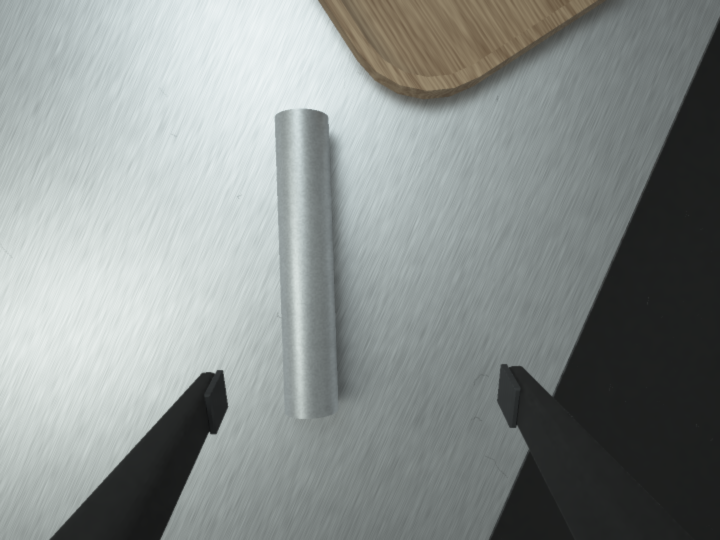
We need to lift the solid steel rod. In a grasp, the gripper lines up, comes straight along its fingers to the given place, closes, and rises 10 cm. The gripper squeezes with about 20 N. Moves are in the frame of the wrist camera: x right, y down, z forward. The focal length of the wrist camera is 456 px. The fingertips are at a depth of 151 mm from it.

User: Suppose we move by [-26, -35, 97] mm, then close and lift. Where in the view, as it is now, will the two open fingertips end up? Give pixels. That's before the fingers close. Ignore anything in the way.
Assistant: [230, 277] and [395, 274]

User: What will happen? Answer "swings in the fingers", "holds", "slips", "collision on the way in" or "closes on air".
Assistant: holds

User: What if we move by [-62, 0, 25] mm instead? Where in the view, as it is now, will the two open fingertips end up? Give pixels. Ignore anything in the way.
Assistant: [84, 371] and [317, 366]

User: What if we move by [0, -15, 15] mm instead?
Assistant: [238, 334] and [485, 329]

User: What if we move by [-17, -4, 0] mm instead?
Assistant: [175, 376] and [447, 370]

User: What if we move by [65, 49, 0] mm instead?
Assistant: [422, 536] and [694, 530]

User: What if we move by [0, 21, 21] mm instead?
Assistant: [242, 429] and [481, 424]

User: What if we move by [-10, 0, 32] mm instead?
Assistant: [226, 367] and [450, 362]

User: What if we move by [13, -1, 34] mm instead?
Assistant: [283, 364] and [505, 359]
